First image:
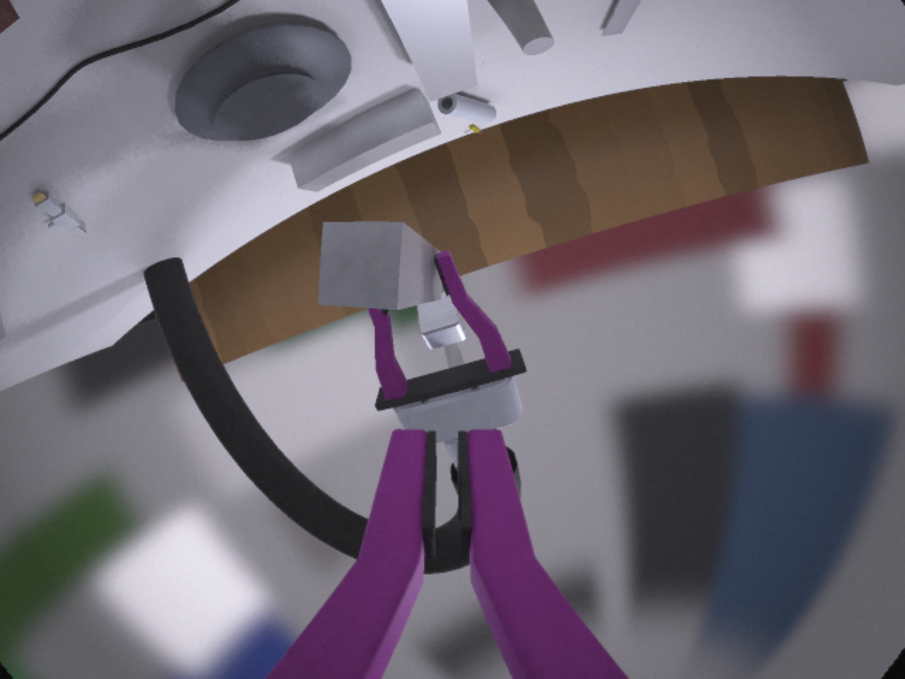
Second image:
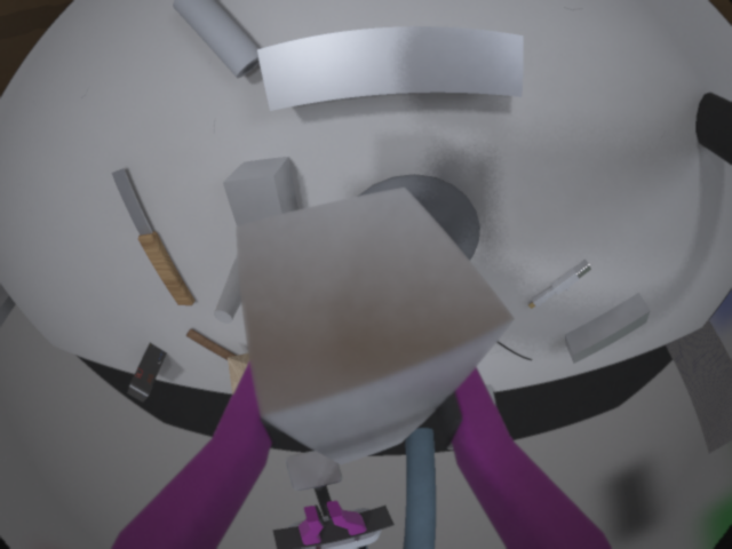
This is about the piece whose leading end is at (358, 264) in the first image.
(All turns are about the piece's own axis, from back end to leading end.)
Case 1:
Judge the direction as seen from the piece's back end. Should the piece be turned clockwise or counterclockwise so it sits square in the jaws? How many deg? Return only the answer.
Clockwise, 21 deg

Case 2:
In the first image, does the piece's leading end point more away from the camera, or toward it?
Toward

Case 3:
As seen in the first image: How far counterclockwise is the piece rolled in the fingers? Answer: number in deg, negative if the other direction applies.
-21

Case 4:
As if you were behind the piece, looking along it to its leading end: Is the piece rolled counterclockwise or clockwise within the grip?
Counterclockwise

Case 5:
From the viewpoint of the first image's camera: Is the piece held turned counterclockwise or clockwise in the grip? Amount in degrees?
Clockwise, 21 deg
